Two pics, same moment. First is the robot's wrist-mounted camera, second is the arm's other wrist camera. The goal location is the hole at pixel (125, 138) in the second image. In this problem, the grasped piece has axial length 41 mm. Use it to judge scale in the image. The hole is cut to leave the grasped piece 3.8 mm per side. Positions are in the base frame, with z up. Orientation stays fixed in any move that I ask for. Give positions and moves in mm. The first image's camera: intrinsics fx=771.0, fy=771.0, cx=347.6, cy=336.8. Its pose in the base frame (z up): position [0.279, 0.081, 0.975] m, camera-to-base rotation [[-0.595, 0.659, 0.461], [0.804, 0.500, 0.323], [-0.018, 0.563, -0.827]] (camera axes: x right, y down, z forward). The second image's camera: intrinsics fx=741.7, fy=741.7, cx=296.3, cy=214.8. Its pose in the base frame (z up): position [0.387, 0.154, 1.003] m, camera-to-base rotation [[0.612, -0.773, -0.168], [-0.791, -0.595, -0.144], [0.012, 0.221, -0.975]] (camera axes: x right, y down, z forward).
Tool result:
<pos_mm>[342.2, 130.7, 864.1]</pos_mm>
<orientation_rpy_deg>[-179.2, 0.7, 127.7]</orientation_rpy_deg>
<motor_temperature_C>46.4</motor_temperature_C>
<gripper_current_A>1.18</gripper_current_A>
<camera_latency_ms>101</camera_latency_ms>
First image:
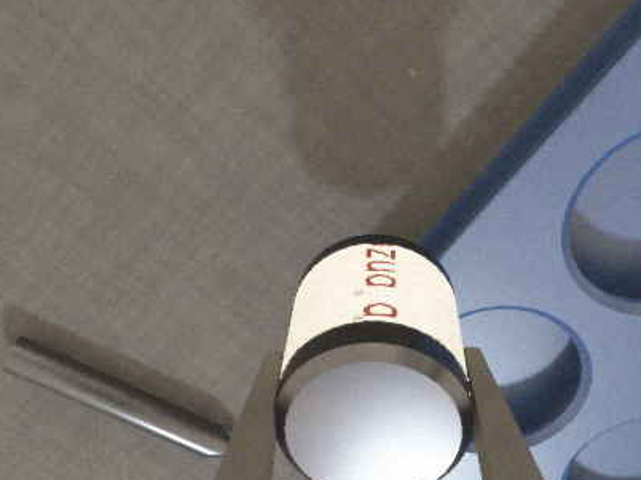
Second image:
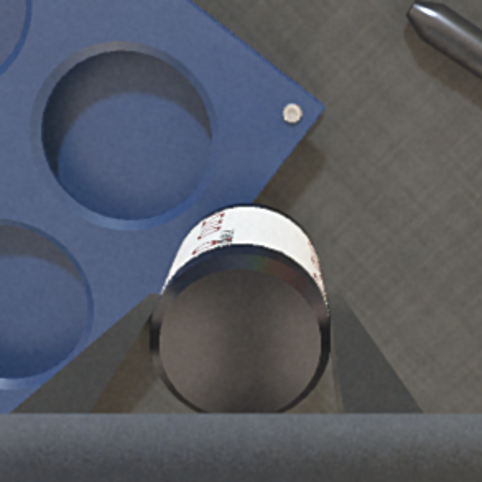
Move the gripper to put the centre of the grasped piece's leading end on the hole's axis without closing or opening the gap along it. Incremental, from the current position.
[5.3, 39.5, 0.0]
